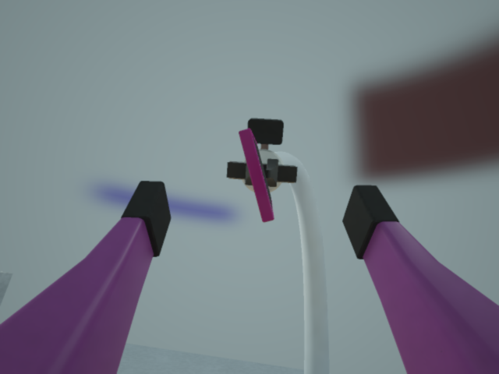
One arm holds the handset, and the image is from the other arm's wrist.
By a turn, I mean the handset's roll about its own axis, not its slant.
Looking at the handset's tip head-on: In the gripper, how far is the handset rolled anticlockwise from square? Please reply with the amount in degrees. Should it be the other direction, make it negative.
19
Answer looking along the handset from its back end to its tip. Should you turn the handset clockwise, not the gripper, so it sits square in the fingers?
no
